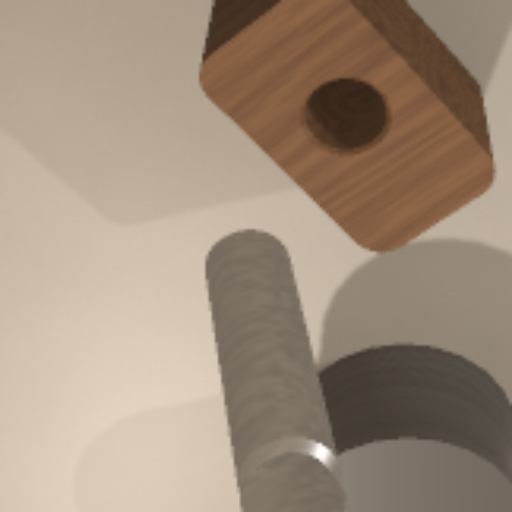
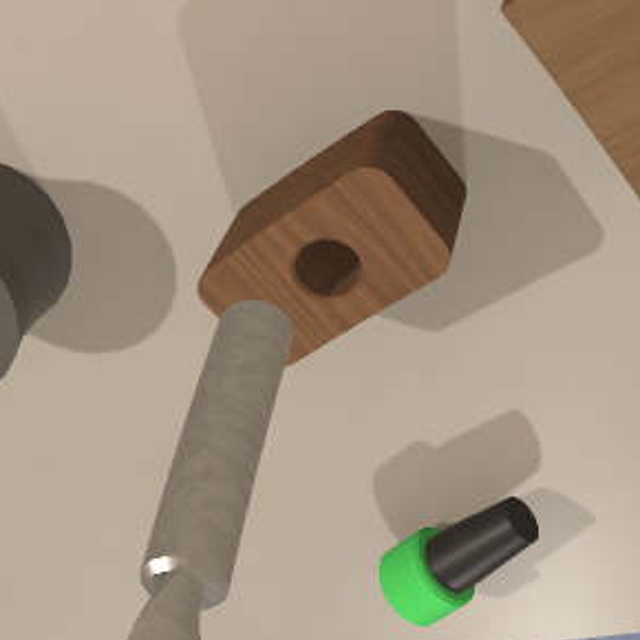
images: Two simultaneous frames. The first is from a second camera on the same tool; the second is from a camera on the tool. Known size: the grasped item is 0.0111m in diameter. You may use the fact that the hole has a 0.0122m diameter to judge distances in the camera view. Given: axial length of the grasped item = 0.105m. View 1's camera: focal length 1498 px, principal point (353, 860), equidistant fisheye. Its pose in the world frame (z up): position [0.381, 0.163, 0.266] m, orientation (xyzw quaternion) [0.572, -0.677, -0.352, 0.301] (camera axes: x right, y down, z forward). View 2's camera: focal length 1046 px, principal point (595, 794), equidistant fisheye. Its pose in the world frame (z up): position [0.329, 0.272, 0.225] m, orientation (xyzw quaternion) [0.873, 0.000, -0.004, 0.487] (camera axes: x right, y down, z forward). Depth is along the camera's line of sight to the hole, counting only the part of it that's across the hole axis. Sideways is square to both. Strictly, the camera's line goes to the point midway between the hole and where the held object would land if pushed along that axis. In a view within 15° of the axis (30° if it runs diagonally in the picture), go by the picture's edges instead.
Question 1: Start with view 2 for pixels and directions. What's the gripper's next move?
Tilt the grasped item's tail end 4 degrees left and 7 degrees towards the camera, pivoting on its leading end. Move the grasped item 7.0 mm right and 11.0 mm away from the camera. Then push it straight in.
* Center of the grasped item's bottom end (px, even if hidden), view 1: (246, 262)
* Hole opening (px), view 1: (345, 116)
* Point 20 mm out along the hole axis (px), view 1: (345, 178)
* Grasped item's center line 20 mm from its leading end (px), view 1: (263, 344)
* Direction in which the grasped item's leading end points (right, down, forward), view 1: [-0.15, -0.80, 0.58]
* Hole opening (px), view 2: (327, 270)
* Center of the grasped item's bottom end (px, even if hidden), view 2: (258, 323)
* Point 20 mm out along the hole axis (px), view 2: (303, 330)
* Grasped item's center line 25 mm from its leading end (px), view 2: (219, 450)
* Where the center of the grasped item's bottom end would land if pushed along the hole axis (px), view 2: (312, 207)
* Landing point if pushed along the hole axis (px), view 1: (259, 132)
